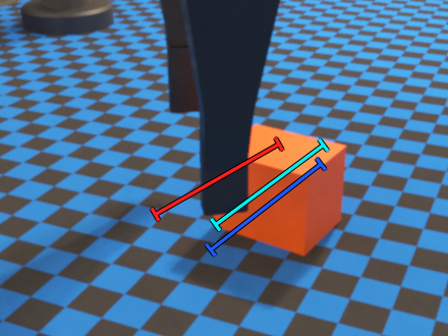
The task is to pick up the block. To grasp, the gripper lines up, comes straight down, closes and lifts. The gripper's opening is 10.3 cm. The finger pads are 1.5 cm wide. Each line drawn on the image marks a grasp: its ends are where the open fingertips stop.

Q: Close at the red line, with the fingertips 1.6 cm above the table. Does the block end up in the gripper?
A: No
